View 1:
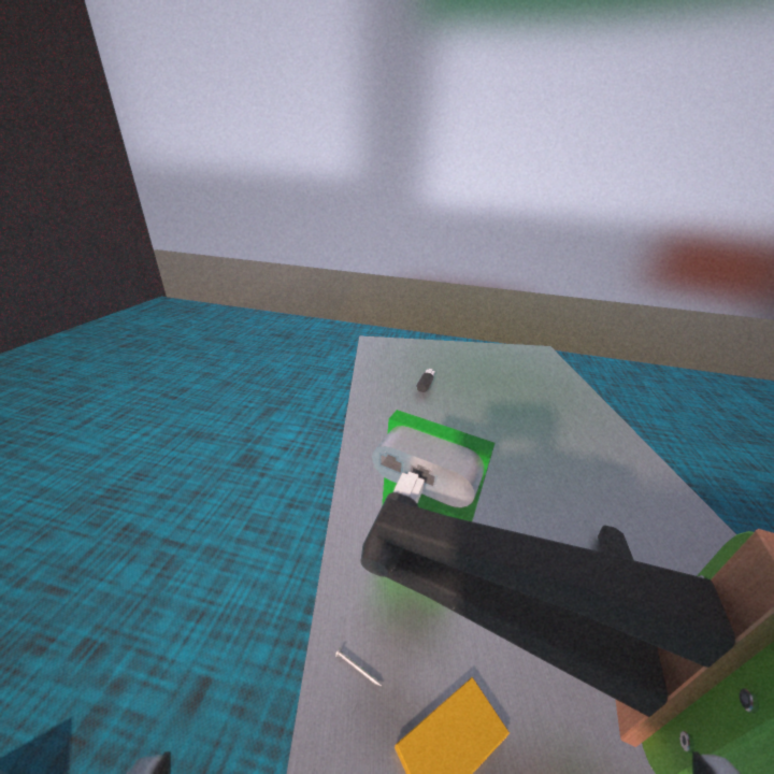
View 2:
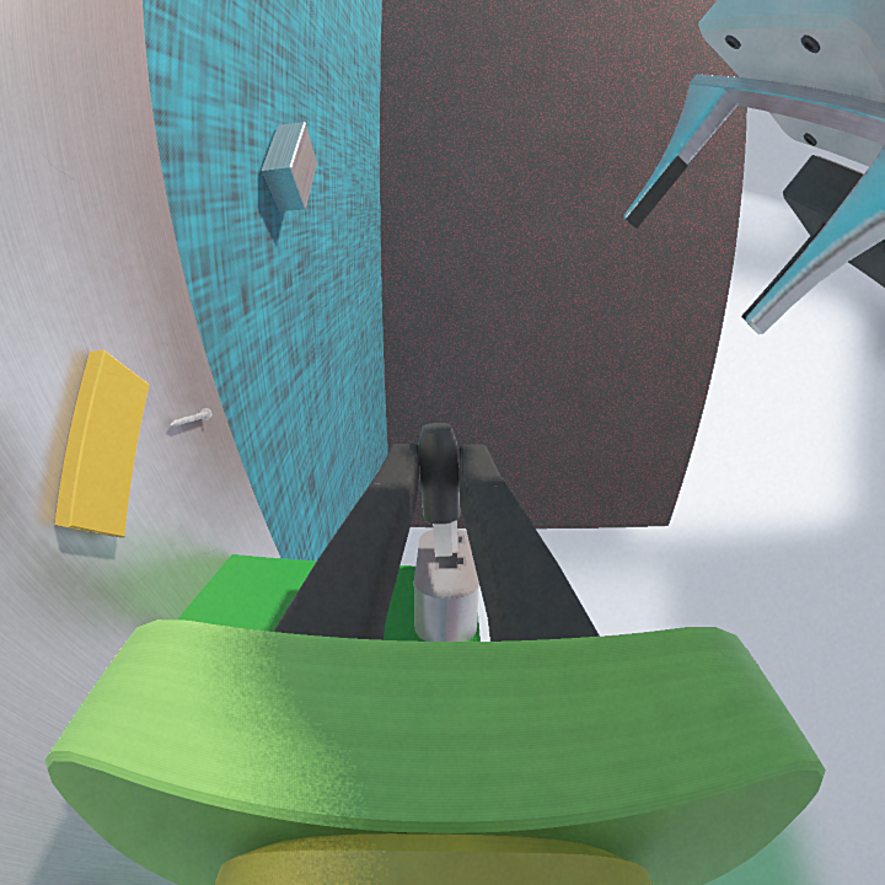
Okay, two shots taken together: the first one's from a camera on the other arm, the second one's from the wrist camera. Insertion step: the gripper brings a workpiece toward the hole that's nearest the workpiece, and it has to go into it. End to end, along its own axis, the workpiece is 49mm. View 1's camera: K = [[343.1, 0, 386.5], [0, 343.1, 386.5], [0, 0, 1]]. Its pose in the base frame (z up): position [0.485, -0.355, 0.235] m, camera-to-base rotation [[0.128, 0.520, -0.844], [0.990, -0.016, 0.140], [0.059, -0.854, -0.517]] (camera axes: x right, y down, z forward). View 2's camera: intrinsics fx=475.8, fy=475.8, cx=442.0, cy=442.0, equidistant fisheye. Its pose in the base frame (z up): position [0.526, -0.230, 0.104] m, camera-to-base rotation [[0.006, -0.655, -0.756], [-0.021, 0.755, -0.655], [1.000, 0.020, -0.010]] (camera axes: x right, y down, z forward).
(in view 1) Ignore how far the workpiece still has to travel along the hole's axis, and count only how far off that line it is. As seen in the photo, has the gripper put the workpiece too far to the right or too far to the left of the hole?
It has put it too far to the left.
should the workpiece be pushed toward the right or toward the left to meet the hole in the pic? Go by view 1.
toward the right
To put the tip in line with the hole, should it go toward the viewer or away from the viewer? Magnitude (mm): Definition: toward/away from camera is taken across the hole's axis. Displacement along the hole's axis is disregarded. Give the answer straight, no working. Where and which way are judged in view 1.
toward, 2.8 mm
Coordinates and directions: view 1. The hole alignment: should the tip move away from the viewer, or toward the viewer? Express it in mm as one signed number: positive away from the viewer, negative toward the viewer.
-2.8
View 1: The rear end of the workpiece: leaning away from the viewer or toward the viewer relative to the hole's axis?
away
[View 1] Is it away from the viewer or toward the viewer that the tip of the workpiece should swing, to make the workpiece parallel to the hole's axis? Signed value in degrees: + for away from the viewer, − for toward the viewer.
+2
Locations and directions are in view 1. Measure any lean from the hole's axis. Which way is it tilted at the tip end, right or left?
left
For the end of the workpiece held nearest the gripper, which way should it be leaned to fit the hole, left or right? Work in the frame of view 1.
left
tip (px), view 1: (413,480)
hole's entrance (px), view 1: (423,476)
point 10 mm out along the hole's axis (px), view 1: (415,489)
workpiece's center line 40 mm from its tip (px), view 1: (382,548)
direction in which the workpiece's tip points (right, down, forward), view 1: [0.38, -0.52, 0.77]
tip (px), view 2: (443,548)
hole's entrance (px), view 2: (448,560)
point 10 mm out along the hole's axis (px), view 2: (448,537)
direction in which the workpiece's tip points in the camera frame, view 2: [0.05, 0.94, 0.33]
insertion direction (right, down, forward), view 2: [-0.02, 0.97, 0.25]
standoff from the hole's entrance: 3.2 mm
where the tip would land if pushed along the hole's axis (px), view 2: (443,555)
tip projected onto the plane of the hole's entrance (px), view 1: (415,476)
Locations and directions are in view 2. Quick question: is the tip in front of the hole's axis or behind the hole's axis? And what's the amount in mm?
behind, 4.1 mm
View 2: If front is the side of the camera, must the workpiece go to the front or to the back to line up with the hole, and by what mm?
To the front, 4.1 mm.
